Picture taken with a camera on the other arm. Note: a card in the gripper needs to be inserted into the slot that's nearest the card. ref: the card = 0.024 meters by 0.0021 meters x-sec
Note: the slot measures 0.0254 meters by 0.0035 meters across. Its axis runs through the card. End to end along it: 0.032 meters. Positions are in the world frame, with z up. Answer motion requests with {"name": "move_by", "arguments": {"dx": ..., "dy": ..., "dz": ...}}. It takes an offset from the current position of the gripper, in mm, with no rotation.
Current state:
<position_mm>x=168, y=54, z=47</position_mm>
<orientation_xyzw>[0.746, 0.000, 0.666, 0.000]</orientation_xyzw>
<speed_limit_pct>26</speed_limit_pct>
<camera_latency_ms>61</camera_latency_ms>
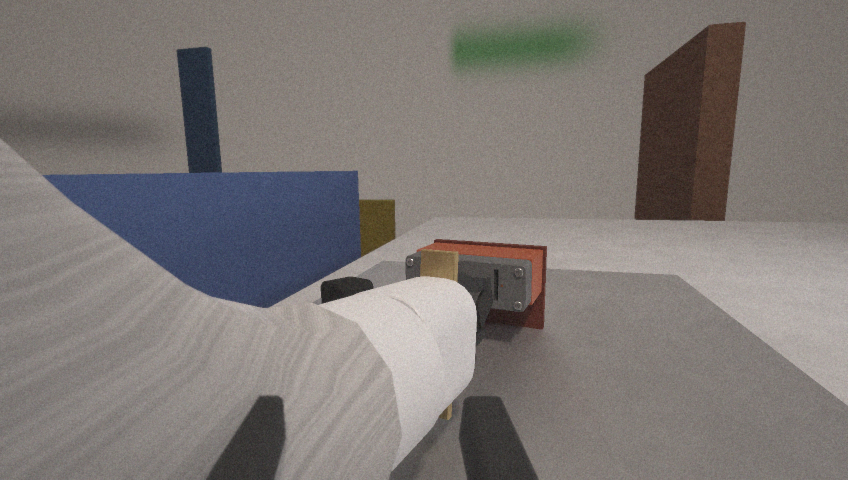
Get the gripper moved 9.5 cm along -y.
{"name": "move_by", "arguments": {"dx": 0, "dy": -95, "dz": 0}}
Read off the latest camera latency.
61 ms
